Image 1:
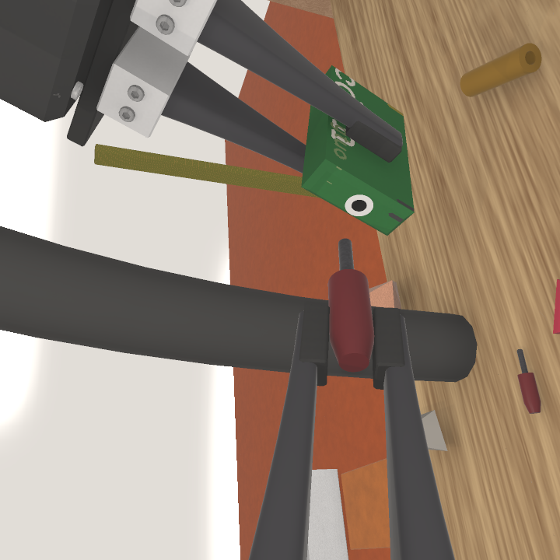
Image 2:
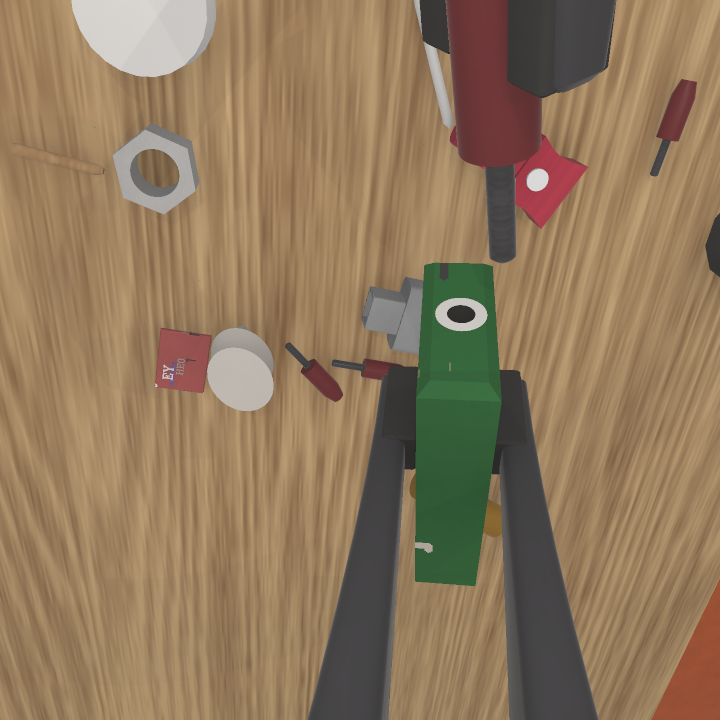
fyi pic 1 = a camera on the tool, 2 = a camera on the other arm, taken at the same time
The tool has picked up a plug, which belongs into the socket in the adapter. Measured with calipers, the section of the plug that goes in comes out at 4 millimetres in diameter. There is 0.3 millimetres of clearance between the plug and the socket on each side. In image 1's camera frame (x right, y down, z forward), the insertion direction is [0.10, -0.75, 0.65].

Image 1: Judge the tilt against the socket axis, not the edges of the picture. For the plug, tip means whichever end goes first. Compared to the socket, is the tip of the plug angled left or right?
Left.
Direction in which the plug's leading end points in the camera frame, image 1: [0.05, -0.67, 0.74]

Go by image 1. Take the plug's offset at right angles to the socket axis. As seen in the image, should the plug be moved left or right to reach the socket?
Right
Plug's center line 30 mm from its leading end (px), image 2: (495, 51)

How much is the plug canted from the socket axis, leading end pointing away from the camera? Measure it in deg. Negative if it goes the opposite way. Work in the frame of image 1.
6

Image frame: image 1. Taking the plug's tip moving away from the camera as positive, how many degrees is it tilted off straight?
6°
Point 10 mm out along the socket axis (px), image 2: (464, 264)
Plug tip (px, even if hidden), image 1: (344, 242)
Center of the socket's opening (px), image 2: (461, 314)
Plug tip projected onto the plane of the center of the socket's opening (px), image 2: (495, 318)
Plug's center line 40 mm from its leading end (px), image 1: (352, 347)

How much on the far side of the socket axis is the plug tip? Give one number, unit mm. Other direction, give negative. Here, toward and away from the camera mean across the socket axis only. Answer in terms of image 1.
3.9

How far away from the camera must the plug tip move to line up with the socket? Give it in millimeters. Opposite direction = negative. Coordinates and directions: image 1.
-3.9
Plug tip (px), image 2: (502, 257)
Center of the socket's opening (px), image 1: (359, 205)
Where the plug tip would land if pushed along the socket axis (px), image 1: (345, 215)
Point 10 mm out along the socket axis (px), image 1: (359, 228)

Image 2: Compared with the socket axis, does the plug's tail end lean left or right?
Left

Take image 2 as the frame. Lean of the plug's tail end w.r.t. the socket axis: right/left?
Left
